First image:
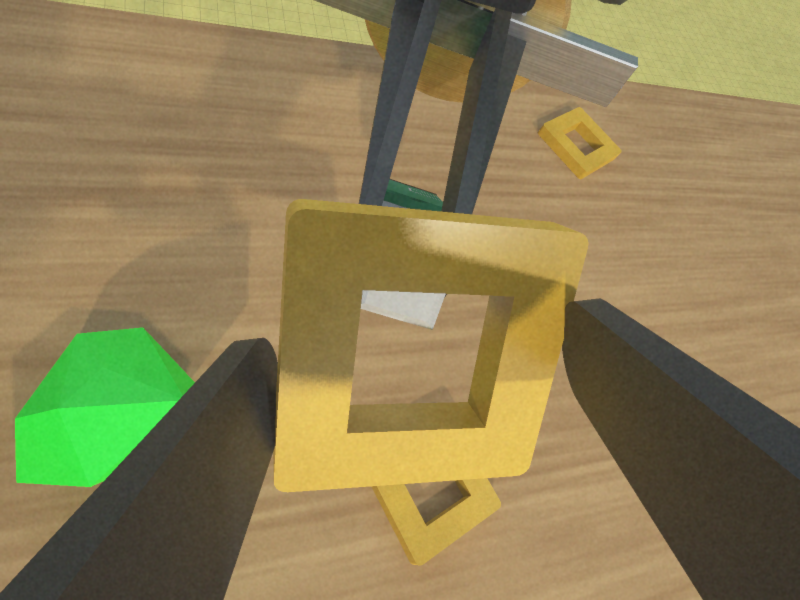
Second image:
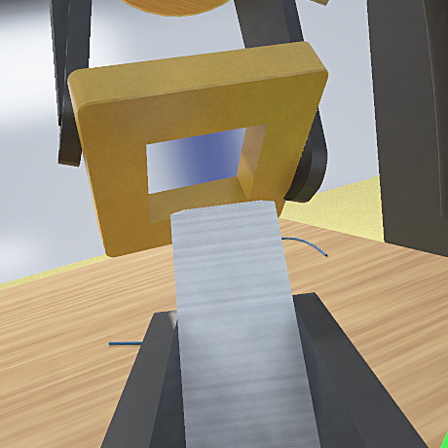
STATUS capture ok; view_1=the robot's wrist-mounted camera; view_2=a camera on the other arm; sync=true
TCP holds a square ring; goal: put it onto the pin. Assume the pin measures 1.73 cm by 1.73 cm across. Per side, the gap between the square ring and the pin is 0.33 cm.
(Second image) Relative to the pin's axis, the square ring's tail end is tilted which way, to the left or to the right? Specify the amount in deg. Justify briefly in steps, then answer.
Leading end at (204, 177)
10 mm back along its center line: (189, 142)
If it were straight, that would be at (200, 140)
The difference has a component of 10.9 px to the left
At about 4.61 px/mm, that's 10.9 / 4.61 = 2.4 mm
Its tail end leans asin(2.4 / 10) = 14° that way, so its leading end points to the right
Answer: 14° left
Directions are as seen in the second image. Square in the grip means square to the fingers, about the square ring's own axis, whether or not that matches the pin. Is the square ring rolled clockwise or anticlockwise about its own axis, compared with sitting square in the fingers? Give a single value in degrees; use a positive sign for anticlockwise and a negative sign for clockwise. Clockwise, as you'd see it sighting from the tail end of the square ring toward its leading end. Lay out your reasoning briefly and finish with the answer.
Across its leading end, its midline runs from (94, 199) to (301, 157)
Square in the fingers, that would run from (94, 178) to (292, 176)
So it's rolled about 15° clockwise
Answer: -15
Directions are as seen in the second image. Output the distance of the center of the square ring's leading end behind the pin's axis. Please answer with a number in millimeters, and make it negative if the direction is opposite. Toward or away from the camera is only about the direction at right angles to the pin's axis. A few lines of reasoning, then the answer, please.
The second image: leading end at (204, 177), pin at (224, 226)
The first image: leading end at (415, 343), pin at (406, 282)
Let g be the gap along the axis, d the offset away from the second image's camera, and s the offset to the right in the second image
s ≈ -2.8 mm
In the second image it looks 10.6 mm out along the axis: 0.84 g - 0.54 d - 0.01 s = 10.6
In the first image it looks 10.4 mm out along the axis: 0.27 g + 0.88 d - 0.39 s = 10.4
Solving: g = 16.2 mm, d = 5.6 mm
Answer: +5.6
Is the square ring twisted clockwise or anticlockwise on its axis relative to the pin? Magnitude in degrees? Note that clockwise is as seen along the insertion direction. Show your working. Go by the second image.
Across its leading end, its midline runs from (94, 199) to (301, 157)
Matched to the pin, that would run from (99, 211) to (304, 144)
So it's rolled about 11° anticlockwise
Answer: 11° anticlockwise
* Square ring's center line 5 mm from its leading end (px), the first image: (424, 356)
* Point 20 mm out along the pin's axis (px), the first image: (410, 315)
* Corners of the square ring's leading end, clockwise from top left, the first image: (286, 197), (562, 222), (507, 447), (272, 460)
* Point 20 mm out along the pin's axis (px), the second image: (214, 142)
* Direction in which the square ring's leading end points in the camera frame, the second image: [0.35, 0.84, -0.42]
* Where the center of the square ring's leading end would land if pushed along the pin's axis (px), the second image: (211, 243)
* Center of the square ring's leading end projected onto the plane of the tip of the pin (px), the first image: (411, 312)
